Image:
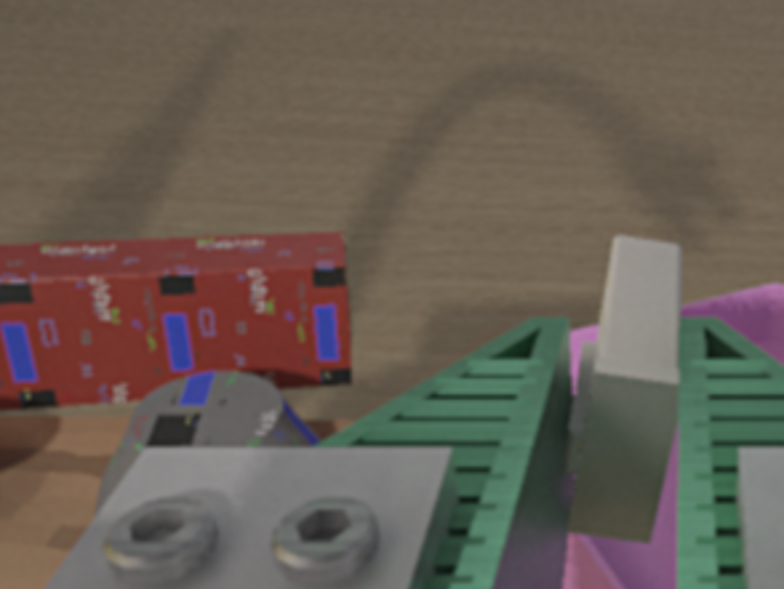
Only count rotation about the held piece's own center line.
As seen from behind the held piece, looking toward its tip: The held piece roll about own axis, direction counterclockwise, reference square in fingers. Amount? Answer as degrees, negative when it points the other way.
-10
